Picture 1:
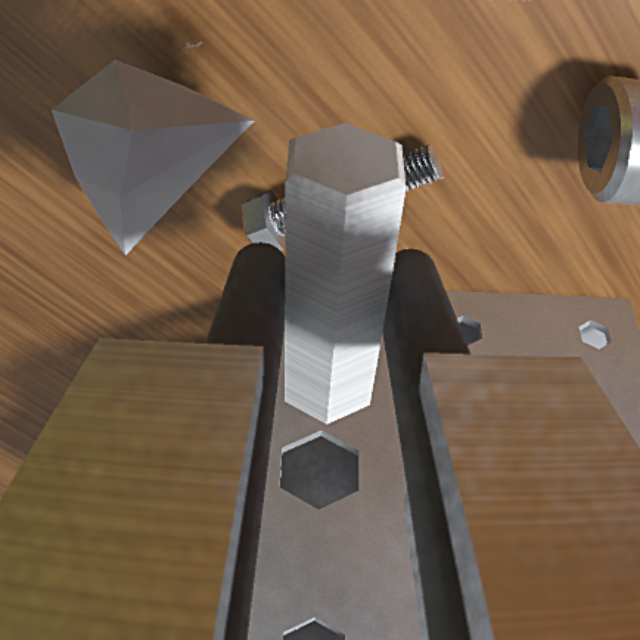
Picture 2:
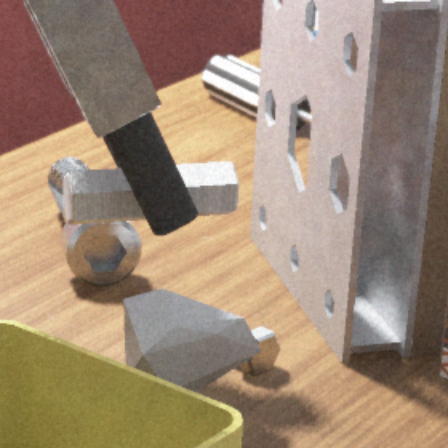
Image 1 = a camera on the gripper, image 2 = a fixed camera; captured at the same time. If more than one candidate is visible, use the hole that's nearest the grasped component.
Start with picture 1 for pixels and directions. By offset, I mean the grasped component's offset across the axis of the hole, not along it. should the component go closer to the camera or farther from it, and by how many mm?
farther from the camera, 1.2 mm
